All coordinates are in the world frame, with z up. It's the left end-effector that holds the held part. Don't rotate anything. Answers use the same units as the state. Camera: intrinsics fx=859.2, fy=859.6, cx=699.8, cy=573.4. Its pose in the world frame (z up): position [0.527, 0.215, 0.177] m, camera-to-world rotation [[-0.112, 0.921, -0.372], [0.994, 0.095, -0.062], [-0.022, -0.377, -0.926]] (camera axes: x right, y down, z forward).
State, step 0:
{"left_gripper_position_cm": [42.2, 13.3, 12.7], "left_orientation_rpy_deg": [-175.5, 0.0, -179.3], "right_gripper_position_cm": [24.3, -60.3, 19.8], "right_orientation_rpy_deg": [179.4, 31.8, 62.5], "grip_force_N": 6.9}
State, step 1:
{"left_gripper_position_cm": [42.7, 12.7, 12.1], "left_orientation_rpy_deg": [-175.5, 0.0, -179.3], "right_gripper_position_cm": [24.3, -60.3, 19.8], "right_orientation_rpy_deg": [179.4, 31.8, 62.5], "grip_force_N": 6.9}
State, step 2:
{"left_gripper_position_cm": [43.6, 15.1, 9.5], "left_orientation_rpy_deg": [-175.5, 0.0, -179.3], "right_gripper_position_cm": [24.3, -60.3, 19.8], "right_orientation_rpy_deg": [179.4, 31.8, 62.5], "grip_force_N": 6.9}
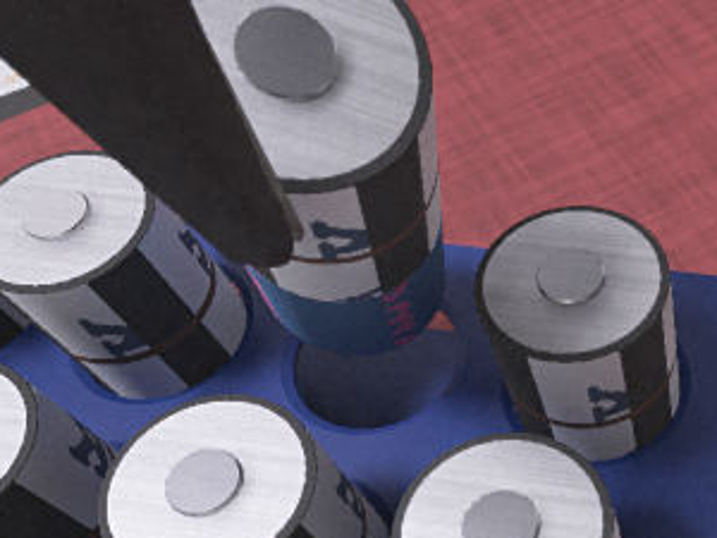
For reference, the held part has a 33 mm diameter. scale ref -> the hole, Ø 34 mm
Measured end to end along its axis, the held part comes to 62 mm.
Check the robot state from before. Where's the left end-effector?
[43.6, 15.1, 9.5]
